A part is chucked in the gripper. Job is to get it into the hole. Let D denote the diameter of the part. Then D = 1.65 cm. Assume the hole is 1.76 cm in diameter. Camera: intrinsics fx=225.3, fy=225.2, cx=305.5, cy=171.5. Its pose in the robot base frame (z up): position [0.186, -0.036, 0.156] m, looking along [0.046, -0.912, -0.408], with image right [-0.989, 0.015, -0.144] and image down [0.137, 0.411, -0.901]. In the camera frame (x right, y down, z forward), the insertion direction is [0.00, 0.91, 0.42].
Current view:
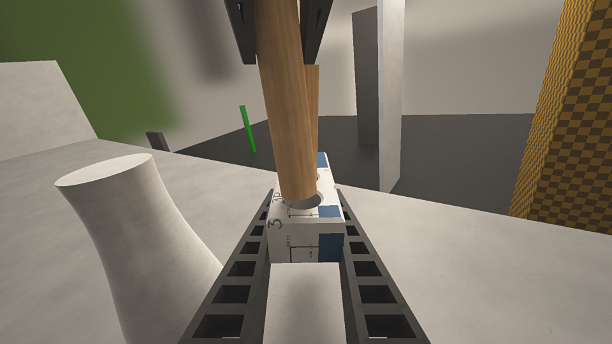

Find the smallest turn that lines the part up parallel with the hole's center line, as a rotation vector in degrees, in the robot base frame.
[-2, -6, 0]

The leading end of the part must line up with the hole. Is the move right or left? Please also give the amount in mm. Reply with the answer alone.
right, 2 mm

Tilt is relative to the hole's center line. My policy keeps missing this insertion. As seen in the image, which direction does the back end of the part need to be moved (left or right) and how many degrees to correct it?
Right, 6.2 degrees

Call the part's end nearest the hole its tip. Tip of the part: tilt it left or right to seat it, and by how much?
Left by 6.2°

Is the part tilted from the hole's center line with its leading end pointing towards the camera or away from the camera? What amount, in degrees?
towards, 2.3°

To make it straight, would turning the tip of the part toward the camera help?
No

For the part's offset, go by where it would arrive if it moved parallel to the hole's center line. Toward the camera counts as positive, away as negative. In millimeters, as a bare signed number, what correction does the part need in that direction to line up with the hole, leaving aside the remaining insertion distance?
-2

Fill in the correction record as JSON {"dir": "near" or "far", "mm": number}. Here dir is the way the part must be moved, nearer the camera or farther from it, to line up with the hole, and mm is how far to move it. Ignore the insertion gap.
{"dir": "far", "mm": 2}

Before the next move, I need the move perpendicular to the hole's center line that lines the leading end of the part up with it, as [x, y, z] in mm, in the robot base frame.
[-1.6, -1.7, -0.2]

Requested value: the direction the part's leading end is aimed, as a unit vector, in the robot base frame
[0.03, 0.03, -1.00]

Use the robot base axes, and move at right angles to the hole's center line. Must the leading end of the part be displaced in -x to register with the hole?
yes

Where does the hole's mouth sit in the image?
x=302, y=197

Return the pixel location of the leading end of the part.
x=299, y=191

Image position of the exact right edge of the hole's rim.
x=321, y=197

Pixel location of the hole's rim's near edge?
x=302, y=208

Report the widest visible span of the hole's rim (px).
37 px

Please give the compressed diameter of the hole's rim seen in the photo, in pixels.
19 px

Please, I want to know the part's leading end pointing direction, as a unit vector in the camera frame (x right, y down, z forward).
[0.11, 0.92, 0.38]

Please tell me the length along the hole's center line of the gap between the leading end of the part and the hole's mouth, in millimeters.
4 mm

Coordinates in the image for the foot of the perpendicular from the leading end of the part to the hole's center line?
x=302, y=189

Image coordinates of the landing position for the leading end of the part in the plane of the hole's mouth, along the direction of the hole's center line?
x=299, y=199

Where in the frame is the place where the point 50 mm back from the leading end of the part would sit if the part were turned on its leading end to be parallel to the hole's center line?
x=296, y=71

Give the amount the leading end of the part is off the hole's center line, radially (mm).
2 mm
